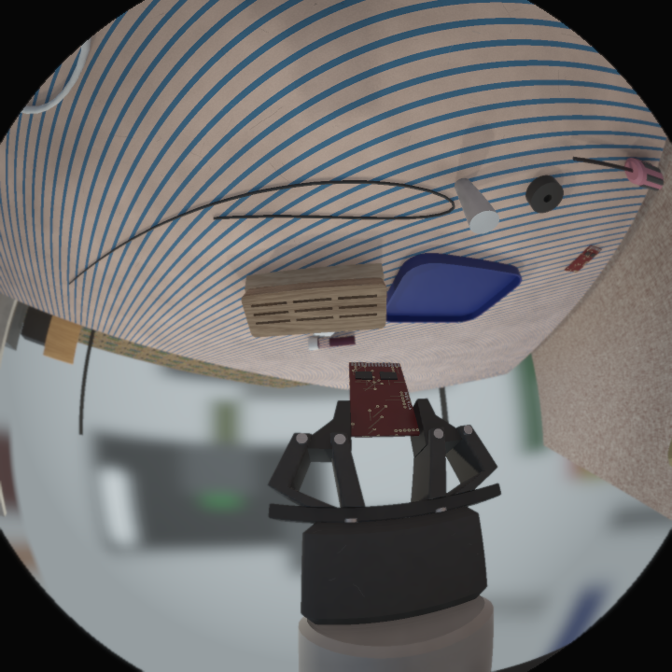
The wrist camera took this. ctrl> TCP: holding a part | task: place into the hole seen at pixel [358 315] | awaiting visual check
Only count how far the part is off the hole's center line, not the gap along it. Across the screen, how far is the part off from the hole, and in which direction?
5.1 mm to the right

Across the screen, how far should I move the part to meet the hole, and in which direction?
5.1 mm to the left

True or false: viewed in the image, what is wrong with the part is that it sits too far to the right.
True

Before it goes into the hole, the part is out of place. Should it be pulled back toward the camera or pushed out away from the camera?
Pushed out

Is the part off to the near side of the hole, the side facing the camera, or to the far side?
near

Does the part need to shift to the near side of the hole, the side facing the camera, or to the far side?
far

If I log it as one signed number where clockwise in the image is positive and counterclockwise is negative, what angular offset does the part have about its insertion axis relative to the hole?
6°

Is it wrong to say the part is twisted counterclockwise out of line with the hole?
Yes

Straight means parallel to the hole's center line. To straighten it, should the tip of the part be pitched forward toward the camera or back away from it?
The tip should be pitched forward toward the camera.
